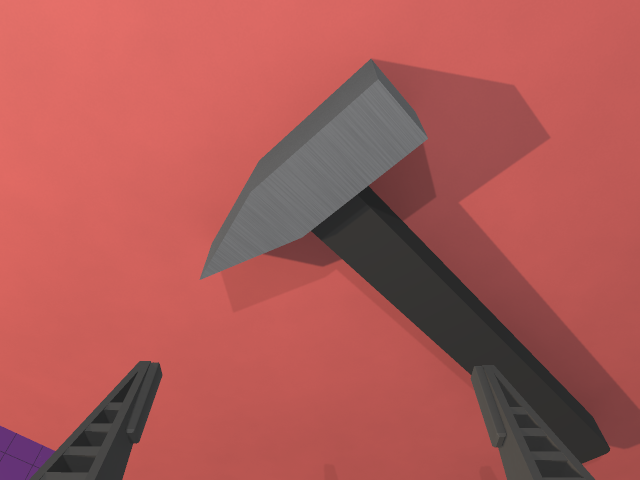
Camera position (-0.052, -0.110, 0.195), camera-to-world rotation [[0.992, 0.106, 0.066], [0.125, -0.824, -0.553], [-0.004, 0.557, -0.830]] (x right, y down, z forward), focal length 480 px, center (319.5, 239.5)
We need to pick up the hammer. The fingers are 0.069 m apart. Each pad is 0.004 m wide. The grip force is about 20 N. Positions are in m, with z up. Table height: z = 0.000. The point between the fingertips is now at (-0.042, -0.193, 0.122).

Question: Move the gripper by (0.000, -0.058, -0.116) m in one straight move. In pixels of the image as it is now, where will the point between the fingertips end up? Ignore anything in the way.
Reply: (303, 263)

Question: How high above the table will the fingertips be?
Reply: 0.006 m

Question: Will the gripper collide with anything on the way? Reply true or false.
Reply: true

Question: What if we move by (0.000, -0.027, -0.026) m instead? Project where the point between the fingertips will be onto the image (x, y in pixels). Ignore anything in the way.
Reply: (305, 361)

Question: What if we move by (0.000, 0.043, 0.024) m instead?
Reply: (354, 289)

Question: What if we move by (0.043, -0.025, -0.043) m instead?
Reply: (436, 330)

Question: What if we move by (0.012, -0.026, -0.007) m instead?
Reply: (350, 418)
